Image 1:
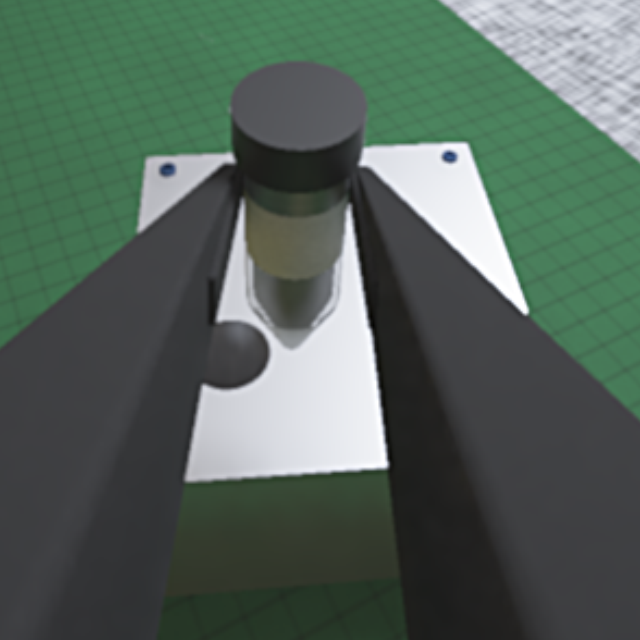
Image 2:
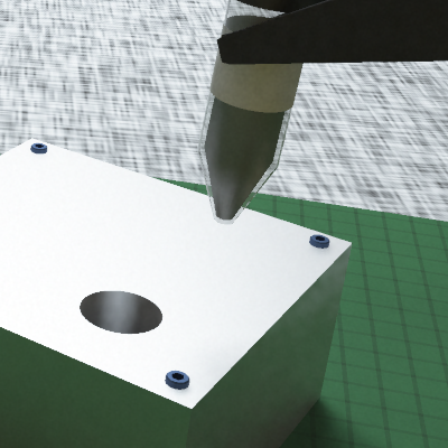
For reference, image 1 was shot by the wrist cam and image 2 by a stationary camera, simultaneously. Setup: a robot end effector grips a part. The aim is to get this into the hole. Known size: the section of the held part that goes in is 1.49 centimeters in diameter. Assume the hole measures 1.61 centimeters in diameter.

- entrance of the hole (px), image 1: (229, 353)
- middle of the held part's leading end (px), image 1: (291, 340)
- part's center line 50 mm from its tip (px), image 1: (298, 114)
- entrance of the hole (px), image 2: (120, 311)
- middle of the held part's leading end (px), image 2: (223, 219)
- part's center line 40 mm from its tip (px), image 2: (268, 20)
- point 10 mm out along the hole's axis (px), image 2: (126, 266)
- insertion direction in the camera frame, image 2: [-0.05, 0.92, 0.39]
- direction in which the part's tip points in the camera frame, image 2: [-0.10, 0.91, 0.40]
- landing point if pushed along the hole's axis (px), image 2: (208, 312)
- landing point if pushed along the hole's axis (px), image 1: (291, 411)
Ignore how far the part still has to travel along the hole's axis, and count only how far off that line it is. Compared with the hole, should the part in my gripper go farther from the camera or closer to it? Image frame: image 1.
It should go farther from the camera.
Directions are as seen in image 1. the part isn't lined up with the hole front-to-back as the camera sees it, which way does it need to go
back, away from the camera
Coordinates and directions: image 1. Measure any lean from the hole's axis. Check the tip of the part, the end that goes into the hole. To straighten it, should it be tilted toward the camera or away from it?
Toward the camera
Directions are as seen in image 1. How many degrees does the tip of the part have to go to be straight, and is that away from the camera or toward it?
3°, toward the camera
